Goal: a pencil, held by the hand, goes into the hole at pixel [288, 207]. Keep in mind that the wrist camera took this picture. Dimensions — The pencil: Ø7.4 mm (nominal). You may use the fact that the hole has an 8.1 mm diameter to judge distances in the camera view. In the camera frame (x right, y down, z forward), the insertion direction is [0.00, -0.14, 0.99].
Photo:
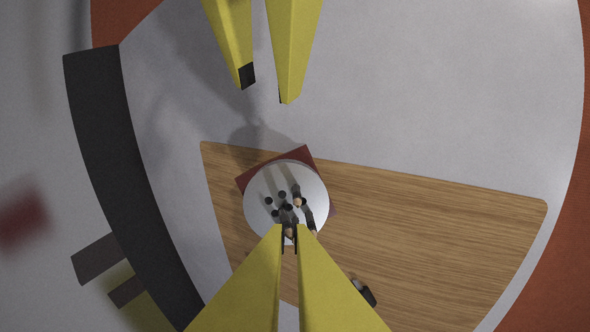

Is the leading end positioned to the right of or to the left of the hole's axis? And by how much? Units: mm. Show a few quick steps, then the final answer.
Leading end at (281, 210), hole at (288, 207)
Gap along the axis ≈ 5.8 mm
Pushed straight in, it lands at (281, 208)
Its miss has a component of 6.8 px left
Scale that way ≈ 1.07 px/mm
Offset = 6.8 / 1.07 = 6.4 mm
So: left, 6.4 mm
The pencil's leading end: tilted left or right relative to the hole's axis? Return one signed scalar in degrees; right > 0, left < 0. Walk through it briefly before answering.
Leading end at (281, 210)
50 mm back along its center line: (286, 223)
If it were straight, that would be at (279, 232)
The difference has a component of 6.4 px right
At about 1.41 px/mm, that's 6.4 / 1.41 = 4.5 mm
Its tail end leans asin(4.5 / 50) = 5° that way, so its leading end points left
So: -5
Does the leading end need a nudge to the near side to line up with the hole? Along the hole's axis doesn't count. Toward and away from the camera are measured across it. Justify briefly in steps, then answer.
Leading end at (281, 210), hole at (288, 207)
Gap along the axis ≈ 5.8 mm
Pushed straight in, it lands at (281, 208)
Its miss has a component of 1.6 px to the far side
Scale that way ≈ 1.01 px/mm
Offset = 1.6 / 1.01 = 1.6 mm
So: yes
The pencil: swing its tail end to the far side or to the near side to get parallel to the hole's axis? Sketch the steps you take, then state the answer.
Leading end at (281, 210)
50 mm back along its center line: (286, 223)
If it were straight, that would be at (279, 232)
The difference has a component of 8.8 px to the near side
At about 1.28 px/mm, that's 8.8 / 1.28 = 6.9 mm
Its tail end leans asin(6.9 / 50) = 8° that way, so its leading end points to the far side
So: far side
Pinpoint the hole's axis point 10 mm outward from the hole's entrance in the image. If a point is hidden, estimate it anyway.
(288, 211)
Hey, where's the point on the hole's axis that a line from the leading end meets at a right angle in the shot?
(288, 209)
